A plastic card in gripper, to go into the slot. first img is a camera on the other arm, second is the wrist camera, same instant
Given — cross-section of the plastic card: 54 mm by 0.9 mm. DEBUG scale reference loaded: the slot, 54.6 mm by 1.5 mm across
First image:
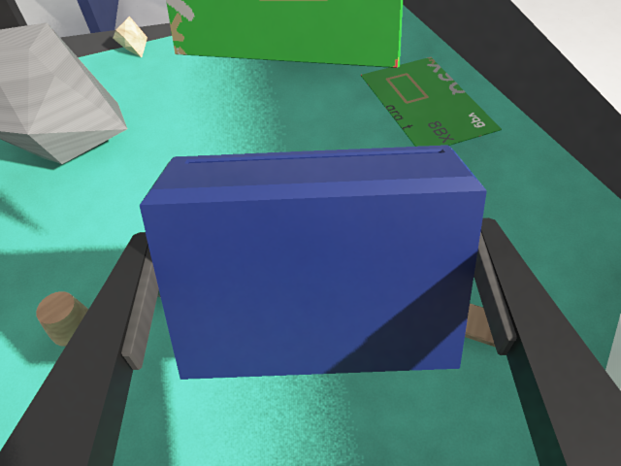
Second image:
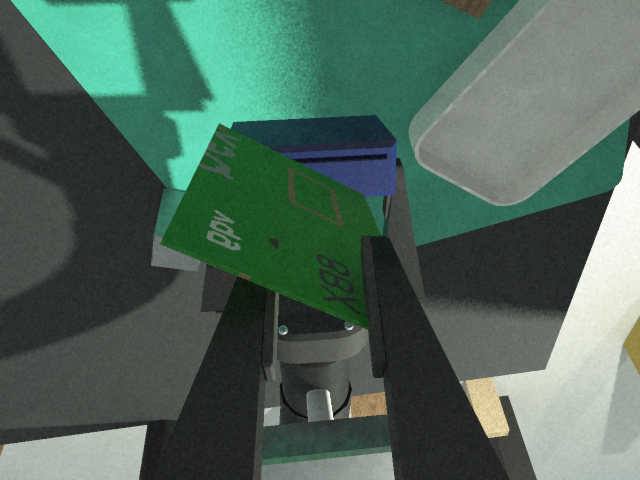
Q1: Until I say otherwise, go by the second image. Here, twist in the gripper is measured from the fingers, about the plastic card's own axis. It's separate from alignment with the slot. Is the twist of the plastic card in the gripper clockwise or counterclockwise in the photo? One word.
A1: clockwise
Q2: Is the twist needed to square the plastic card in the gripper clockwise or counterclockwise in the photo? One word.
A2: counterclockwise
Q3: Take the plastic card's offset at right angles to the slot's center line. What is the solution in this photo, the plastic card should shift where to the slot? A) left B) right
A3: B
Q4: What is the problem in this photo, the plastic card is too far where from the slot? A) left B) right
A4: A
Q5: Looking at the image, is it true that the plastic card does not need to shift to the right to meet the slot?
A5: No
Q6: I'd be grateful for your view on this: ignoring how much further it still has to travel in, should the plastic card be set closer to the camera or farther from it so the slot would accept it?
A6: farther
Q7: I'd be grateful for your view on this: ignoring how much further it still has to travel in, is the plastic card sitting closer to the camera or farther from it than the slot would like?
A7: closer
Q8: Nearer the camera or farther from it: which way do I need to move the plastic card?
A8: Farther from it.
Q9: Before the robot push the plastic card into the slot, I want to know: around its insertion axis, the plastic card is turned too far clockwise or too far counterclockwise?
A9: Too far clockwise
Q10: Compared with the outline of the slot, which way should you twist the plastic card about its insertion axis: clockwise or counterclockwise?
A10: Twist it counterclockwise.
